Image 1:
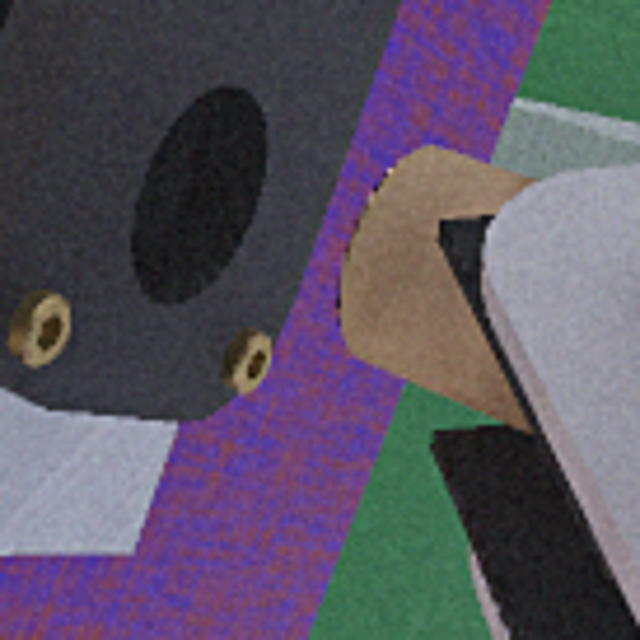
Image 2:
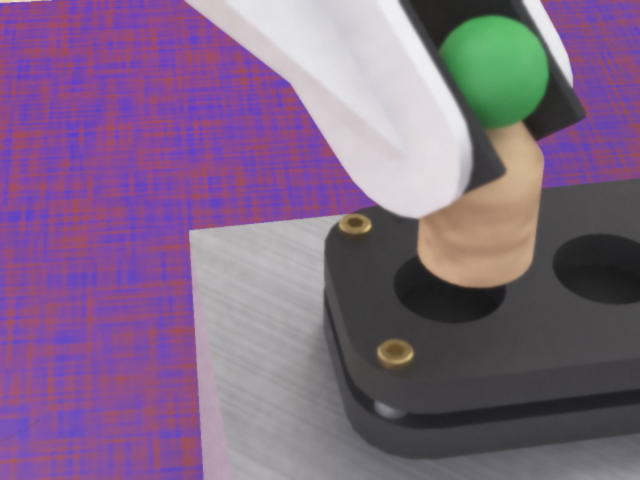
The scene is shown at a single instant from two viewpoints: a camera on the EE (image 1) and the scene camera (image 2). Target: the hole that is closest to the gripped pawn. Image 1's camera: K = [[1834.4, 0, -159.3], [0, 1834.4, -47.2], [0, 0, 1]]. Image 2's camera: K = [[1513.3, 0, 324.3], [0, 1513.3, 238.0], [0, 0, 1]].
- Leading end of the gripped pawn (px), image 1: (394, 251)
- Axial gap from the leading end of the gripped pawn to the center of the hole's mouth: 1.1 cm
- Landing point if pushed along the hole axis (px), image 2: (468, 316)
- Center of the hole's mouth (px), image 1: (202, 195)

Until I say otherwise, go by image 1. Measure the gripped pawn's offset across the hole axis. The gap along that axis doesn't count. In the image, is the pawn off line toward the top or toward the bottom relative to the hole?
Toward the top

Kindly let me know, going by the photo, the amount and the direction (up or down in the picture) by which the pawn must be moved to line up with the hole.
Down, 1 mm
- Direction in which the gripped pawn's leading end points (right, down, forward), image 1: [-0.70, -0.24, 0.67]
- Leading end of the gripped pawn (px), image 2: (474, 252)
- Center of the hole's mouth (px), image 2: (449, 285)

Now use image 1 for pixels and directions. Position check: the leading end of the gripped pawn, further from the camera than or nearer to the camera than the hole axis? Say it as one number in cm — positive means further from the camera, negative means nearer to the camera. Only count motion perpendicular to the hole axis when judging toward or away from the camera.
0.7

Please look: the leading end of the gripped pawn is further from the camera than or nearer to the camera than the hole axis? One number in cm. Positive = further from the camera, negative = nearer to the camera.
0.7
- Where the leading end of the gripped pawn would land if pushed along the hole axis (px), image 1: (252, 195)
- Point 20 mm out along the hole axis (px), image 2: (459, 172)

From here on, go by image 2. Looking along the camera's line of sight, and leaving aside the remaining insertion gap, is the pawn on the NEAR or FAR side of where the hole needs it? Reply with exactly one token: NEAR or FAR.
NEAR

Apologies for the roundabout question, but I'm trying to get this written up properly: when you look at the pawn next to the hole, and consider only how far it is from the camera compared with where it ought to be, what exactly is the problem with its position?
It's too close to the camera
